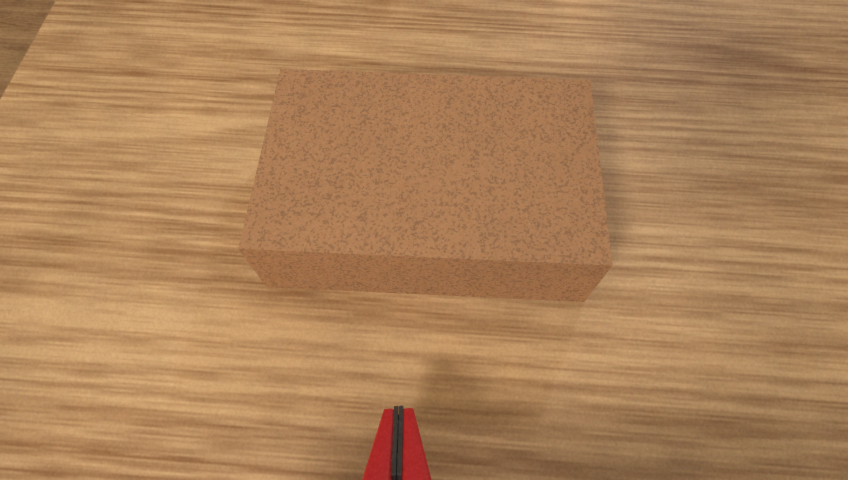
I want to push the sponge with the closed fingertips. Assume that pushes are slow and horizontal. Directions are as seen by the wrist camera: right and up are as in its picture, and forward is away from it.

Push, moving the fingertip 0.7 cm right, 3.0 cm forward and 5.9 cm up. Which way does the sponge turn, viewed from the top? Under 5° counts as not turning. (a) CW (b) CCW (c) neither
c

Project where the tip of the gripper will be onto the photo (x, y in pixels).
[429, 188]

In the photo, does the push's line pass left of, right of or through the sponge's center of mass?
Through it

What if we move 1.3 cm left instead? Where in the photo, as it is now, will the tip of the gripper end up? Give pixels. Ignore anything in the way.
[345, 428]
